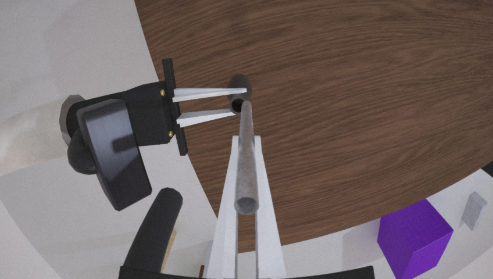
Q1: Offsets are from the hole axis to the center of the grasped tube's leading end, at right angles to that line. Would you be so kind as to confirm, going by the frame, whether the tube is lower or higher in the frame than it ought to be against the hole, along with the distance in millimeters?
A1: Higher, 2.0 mm
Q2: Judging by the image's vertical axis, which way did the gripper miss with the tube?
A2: Up
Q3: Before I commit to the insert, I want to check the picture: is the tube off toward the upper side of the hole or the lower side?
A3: It's off toward the upper side in the picture.
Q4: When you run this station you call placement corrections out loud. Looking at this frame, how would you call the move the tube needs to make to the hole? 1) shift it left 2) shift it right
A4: 1
